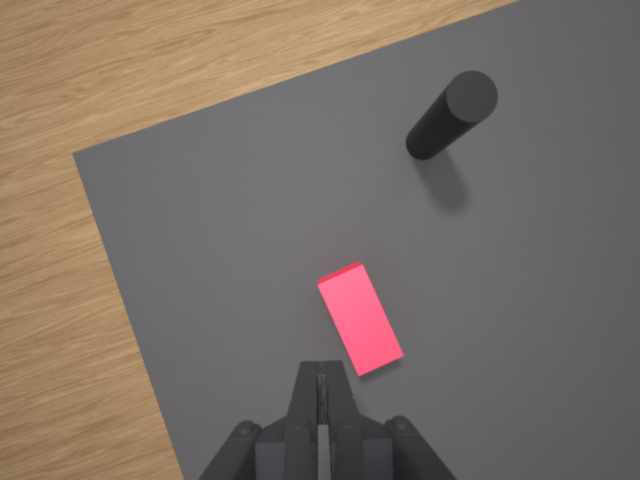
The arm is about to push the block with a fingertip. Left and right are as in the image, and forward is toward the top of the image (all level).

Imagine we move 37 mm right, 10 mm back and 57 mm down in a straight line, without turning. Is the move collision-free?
Yes
